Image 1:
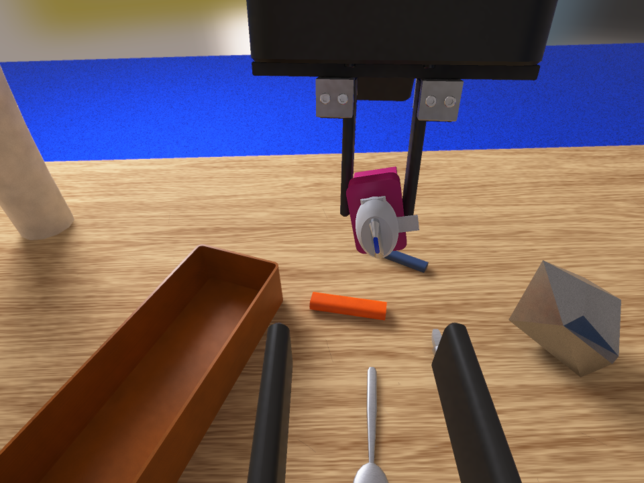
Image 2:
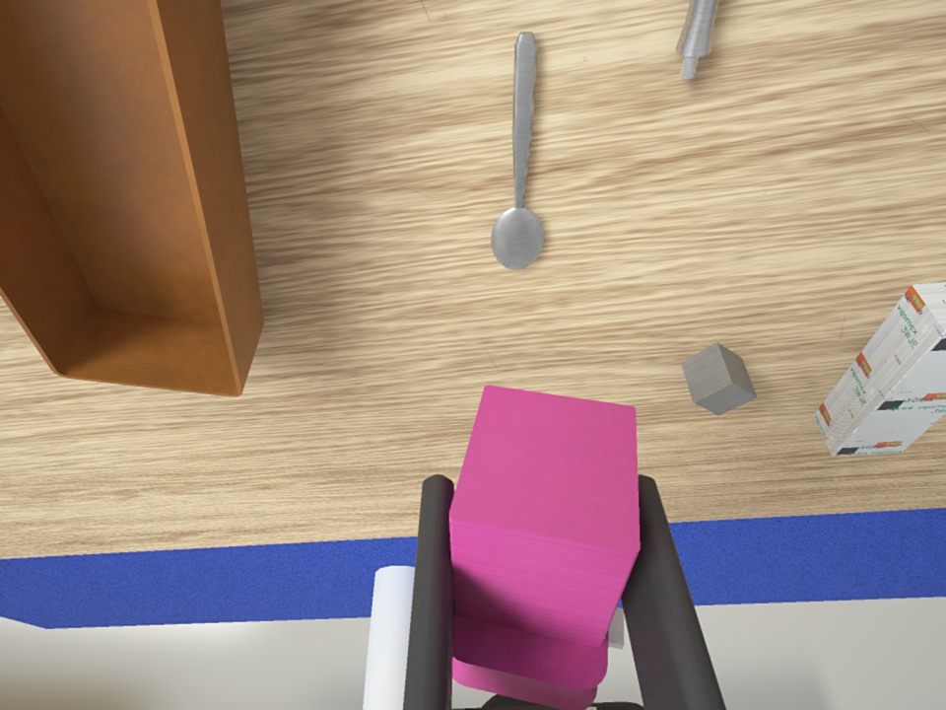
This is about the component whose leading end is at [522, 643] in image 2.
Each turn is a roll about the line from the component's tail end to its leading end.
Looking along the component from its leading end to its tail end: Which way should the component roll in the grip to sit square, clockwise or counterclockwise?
Clockwise
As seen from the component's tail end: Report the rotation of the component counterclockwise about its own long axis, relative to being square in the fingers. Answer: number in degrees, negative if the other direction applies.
-12
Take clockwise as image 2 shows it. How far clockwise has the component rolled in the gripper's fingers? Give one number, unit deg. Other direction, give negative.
12
